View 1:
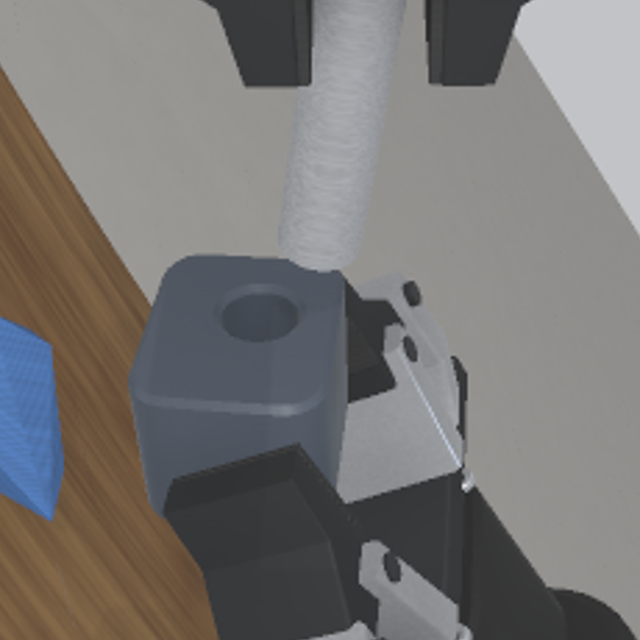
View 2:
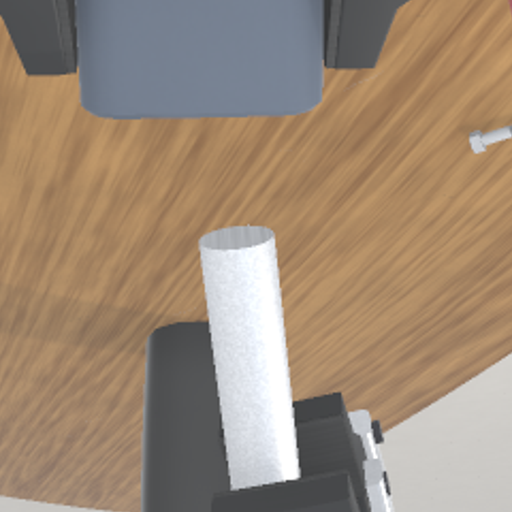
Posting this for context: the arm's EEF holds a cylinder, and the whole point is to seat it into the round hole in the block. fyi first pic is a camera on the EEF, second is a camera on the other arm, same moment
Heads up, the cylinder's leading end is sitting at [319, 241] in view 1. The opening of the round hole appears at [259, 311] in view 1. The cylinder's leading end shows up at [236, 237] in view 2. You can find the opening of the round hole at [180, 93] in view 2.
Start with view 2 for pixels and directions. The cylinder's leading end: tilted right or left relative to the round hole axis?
Left

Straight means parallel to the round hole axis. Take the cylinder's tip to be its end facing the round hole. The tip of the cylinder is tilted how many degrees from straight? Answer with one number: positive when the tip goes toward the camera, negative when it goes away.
-9.1°

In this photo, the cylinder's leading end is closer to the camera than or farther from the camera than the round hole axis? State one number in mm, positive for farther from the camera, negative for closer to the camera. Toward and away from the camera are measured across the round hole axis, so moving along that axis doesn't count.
-10
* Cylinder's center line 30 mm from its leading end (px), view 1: [349, 49]
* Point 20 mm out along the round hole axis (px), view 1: [251, 195]
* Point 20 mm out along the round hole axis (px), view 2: [184, 218]
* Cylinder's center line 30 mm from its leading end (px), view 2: [258, 420]
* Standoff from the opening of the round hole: 18 mm
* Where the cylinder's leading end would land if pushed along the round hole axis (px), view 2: [235, 116]
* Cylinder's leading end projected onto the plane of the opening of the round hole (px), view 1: [323, 350]
